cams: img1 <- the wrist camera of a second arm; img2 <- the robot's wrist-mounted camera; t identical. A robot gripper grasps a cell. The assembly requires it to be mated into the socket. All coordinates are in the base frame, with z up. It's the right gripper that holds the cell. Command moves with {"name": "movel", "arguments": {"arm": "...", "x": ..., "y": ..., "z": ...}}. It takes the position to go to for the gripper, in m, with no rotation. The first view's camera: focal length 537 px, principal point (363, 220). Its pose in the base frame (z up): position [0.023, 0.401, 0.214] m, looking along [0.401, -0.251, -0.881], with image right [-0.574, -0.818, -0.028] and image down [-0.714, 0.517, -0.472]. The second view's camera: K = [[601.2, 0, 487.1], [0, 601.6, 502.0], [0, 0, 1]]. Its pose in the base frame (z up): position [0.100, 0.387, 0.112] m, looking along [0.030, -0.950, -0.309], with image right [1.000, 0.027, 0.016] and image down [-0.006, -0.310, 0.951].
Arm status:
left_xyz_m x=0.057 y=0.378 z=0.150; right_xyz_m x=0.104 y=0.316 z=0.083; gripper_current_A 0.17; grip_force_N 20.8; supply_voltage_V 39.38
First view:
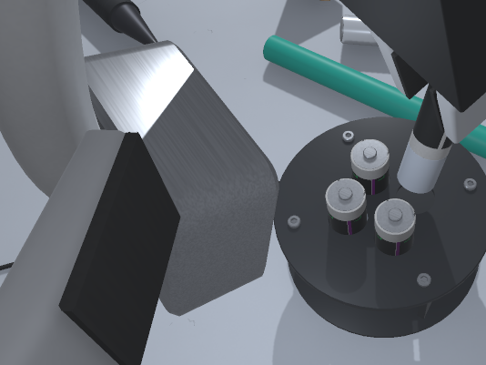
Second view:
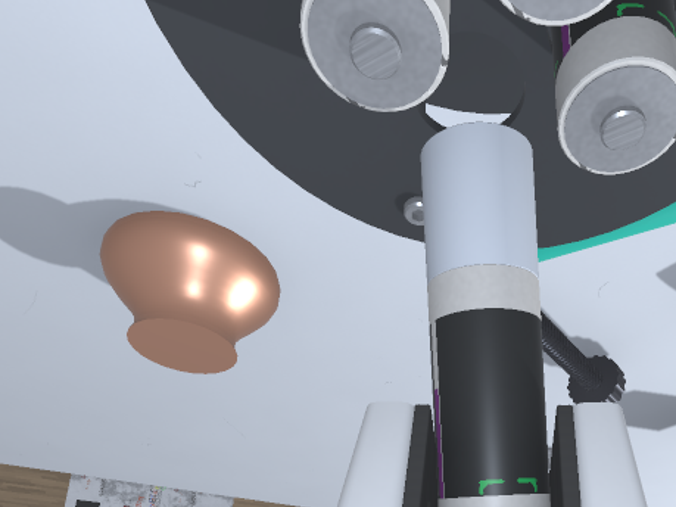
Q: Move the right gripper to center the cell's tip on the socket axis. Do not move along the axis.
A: {"name": "movel", "arguments": {"arm": "right", "x": 0.103, "y": 0.316, "z": 0.083}}
